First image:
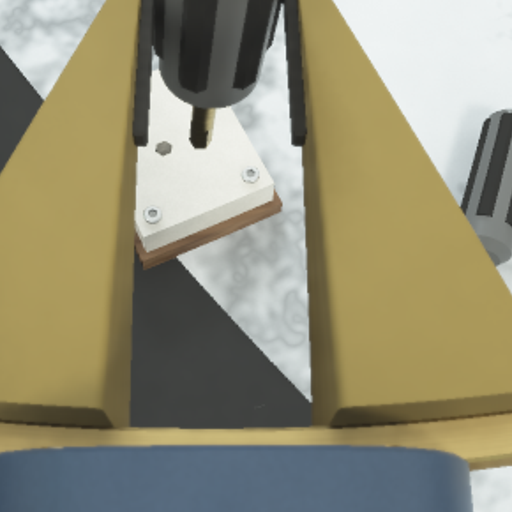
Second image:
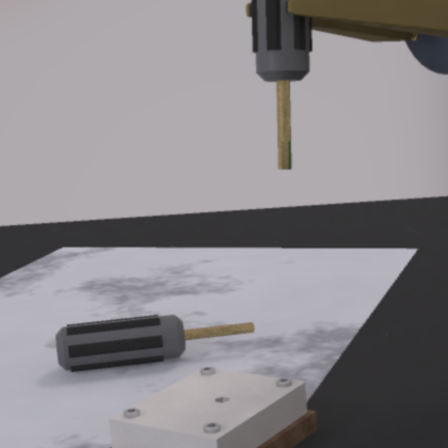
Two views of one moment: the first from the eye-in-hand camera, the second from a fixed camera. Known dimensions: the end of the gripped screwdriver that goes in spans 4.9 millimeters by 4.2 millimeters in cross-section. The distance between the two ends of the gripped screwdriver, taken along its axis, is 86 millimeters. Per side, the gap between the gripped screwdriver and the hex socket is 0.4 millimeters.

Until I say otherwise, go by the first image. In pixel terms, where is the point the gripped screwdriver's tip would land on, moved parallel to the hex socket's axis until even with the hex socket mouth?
(207, 267)
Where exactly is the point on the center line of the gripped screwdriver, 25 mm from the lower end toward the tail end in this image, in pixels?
(207, 86)
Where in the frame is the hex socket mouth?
(163, 148)
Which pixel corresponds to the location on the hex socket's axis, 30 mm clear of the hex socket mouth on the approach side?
(157, 95)
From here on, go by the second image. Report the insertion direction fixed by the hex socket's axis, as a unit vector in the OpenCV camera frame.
[0.07, 0.97, 0.24]
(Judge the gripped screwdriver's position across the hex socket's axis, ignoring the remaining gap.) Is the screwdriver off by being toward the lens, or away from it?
Away from the lens, 33.4 mm.
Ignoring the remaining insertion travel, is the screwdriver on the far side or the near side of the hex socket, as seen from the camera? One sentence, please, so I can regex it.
It is on the far side.
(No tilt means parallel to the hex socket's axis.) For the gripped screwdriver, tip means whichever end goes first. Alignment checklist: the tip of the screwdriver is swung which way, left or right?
left
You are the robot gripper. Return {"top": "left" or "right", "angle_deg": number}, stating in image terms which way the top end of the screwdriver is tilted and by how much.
{"top": "right", "angle_deg": 3}
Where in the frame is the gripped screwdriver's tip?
(284, 169)
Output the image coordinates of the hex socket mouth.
(222, 399)
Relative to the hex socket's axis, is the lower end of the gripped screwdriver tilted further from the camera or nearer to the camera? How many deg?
7 deg nearer
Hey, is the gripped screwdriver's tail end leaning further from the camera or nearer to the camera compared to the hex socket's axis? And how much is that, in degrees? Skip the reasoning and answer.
7 deg further
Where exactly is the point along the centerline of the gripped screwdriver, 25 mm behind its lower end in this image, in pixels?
(283, 98)
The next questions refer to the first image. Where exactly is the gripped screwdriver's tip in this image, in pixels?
(200, 141)
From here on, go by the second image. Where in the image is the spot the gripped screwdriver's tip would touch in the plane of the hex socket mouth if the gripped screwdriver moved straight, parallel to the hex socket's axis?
(297, 362)
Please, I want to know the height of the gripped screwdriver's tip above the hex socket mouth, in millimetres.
72.7
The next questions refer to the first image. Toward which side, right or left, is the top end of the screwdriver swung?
right
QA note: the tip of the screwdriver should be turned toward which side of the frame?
Right
